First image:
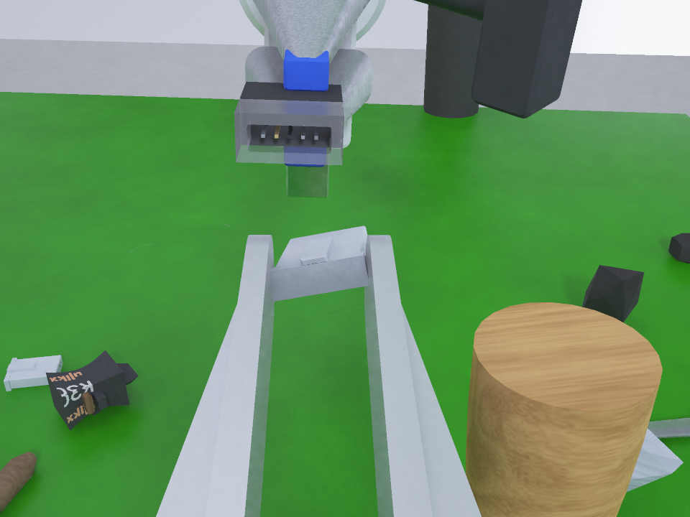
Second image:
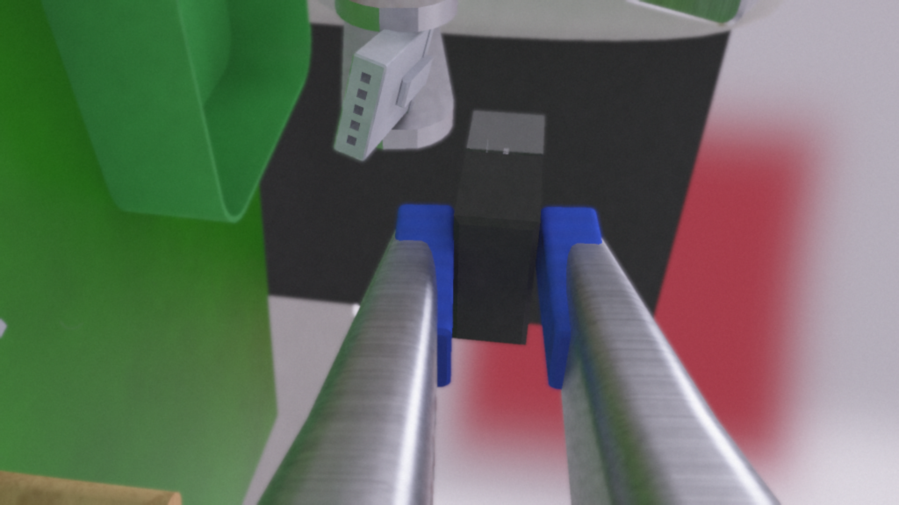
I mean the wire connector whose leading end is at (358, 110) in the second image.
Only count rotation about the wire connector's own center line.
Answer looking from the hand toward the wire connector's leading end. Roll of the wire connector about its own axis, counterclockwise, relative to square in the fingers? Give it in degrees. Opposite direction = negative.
12
